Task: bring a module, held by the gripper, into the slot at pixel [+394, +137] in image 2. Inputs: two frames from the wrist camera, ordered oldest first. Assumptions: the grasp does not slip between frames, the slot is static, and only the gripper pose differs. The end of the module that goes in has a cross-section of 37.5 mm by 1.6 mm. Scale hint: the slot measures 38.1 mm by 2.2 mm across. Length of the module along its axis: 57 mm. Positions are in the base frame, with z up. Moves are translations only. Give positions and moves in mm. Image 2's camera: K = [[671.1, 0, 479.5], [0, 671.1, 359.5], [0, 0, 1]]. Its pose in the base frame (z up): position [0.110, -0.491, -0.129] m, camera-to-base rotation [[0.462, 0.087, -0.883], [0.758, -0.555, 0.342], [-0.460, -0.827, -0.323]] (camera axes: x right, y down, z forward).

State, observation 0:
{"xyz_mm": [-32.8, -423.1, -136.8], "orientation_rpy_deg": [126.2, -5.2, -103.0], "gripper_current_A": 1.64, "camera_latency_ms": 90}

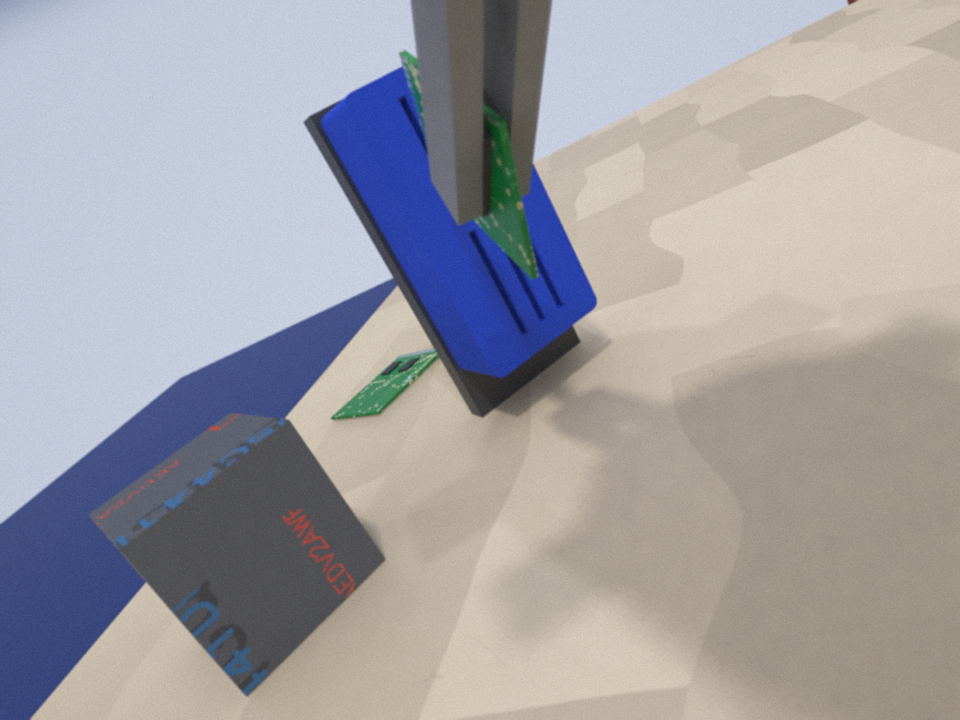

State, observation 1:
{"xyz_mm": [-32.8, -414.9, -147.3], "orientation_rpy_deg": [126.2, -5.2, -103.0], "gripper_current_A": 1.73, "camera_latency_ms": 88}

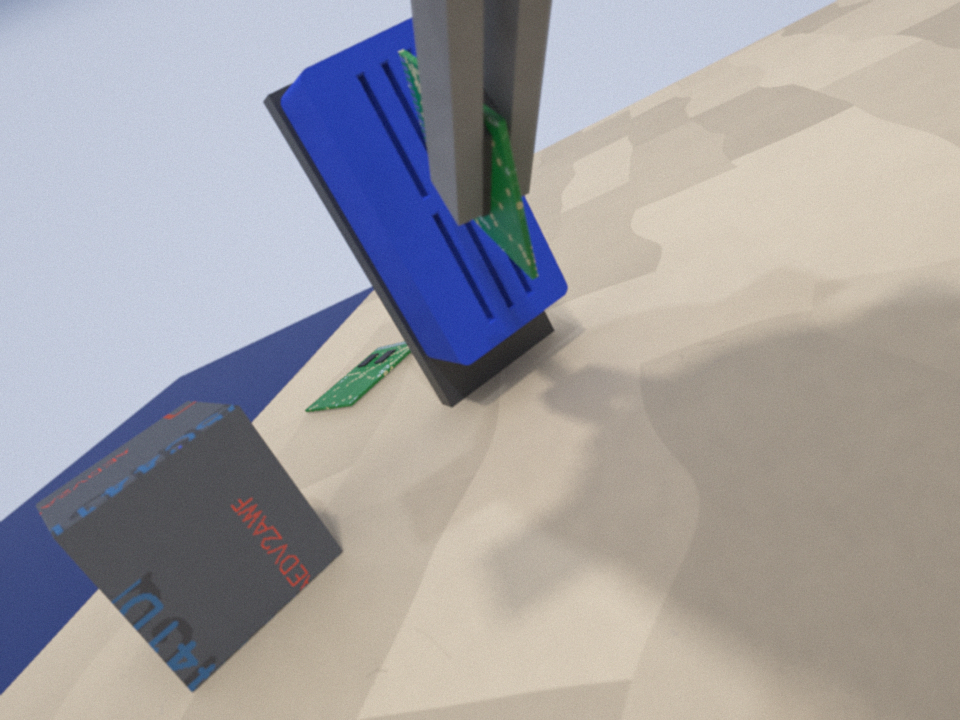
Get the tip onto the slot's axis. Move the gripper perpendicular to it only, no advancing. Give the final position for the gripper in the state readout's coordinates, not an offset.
[-32.8, -415.0, -147.2]

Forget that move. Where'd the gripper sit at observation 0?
[-32.8, -423.1, -136.8]
